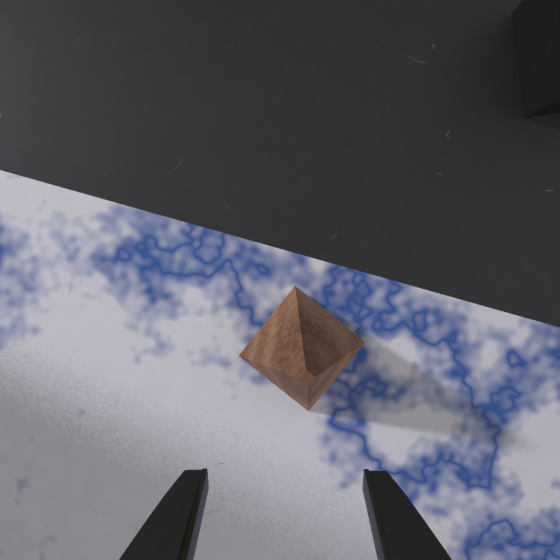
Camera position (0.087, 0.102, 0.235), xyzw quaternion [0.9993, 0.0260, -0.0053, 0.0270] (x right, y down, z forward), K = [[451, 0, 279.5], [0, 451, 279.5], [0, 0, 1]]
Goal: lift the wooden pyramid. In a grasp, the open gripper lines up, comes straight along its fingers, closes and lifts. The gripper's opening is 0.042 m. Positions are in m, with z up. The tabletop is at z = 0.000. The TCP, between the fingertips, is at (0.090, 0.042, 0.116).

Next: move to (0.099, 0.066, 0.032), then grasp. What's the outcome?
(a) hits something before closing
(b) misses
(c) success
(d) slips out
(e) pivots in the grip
d

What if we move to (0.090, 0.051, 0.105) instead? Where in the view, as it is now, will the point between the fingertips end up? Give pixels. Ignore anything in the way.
(287, 430)

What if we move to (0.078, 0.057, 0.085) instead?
(252, 387)

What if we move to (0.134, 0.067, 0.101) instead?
(435, 378)

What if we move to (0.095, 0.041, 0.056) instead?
(298, 407)

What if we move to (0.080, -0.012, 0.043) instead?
(255, 515)

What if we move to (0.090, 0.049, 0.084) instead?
(287, 411)

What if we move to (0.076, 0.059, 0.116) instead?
(236, 410)
